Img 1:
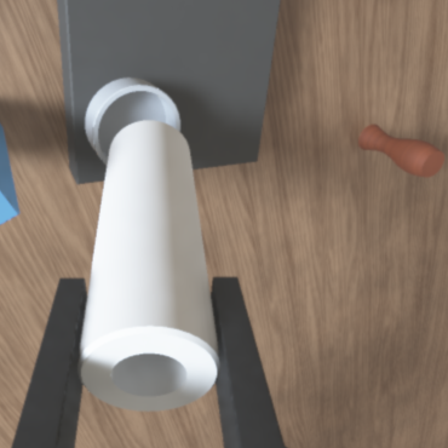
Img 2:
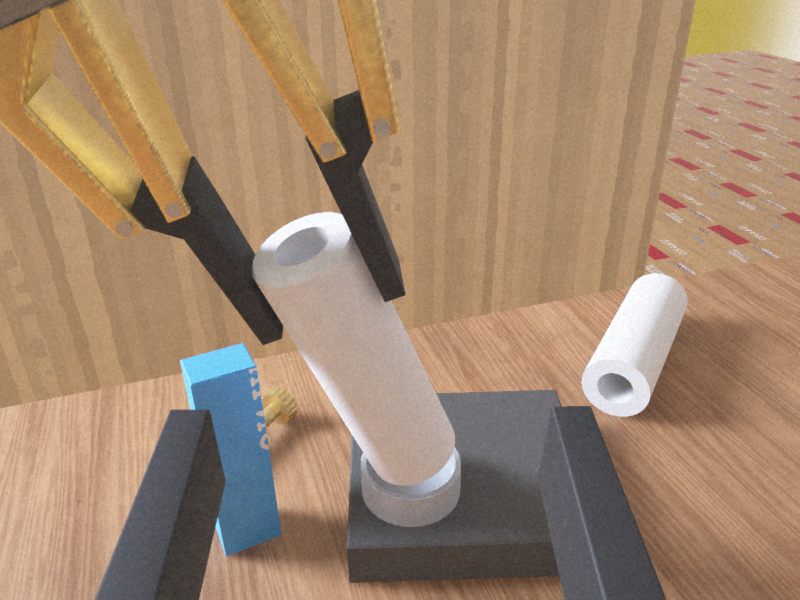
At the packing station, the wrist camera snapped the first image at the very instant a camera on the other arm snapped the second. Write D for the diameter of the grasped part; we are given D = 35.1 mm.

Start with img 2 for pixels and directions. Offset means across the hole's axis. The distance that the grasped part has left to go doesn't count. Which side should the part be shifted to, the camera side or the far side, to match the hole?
The far side, 6.9 mm.

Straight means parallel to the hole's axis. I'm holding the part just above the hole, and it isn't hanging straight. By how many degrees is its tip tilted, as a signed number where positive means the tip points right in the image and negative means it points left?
19°

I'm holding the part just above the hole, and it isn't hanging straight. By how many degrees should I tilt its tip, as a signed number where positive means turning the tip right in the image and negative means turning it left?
-19°

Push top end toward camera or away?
away

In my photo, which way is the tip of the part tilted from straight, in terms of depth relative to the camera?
Away from the camera

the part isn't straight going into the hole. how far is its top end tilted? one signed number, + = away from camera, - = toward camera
-10°

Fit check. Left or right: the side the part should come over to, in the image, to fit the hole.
Left

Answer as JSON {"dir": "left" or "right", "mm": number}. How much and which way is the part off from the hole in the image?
{"dir": "right", "mm": 0.9}
